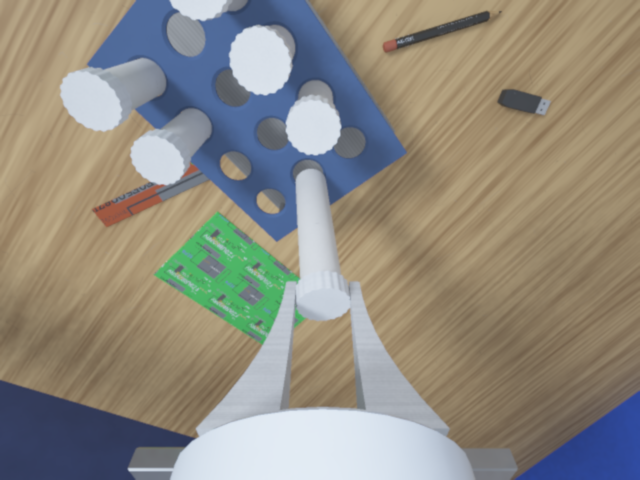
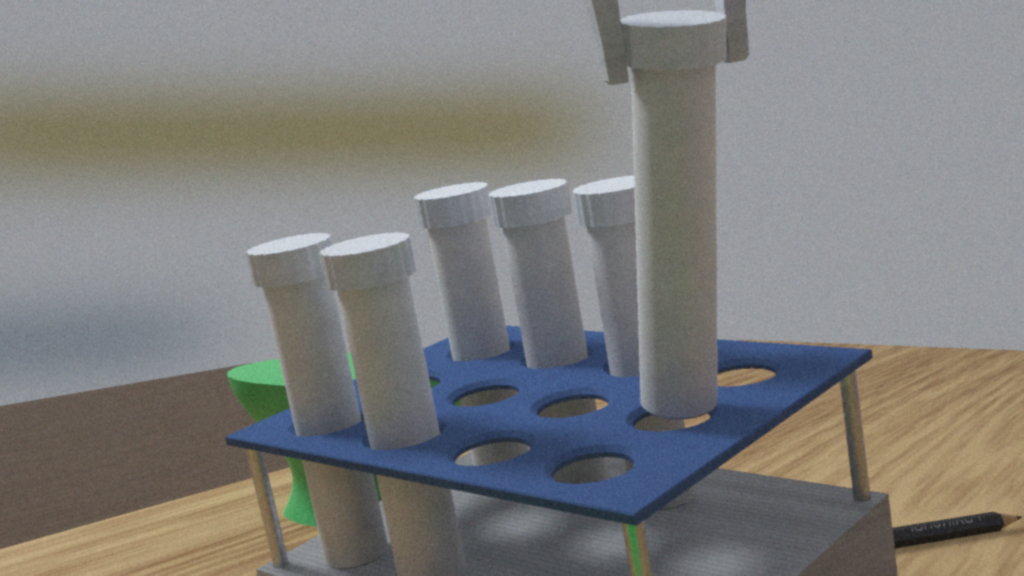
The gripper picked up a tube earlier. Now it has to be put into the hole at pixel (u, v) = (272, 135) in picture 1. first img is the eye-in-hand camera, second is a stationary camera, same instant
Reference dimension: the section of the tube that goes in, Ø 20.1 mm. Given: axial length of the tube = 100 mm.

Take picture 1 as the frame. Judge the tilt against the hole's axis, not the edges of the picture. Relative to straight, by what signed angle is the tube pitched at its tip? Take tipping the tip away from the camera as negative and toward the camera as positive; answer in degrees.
+7°
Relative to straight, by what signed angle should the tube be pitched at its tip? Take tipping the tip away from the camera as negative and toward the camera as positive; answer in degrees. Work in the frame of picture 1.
-7°
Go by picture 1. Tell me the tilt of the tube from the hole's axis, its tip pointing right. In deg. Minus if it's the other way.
-7
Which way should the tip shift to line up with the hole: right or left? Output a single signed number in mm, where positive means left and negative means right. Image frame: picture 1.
29.4
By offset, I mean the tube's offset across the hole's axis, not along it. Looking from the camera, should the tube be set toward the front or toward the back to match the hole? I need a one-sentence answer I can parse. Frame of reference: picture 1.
It should be set toward the front.
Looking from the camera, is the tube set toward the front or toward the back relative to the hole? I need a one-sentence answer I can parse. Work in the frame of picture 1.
It is set toward the back.
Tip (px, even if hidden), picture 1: (310, 181)
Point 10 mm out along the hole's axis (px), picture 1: (270, 140)
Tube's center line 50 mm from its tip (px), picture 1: (315, 231)
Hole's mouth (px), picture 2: (571, 402)
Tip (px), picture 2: (678, 404)
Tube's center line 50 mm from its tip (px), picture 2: (675, 223)
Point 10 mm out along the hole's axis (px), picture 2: (566, 369)
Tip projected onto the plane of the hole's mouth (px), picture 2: (680, 415)
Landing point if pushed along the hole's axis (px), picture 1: (310, 179)
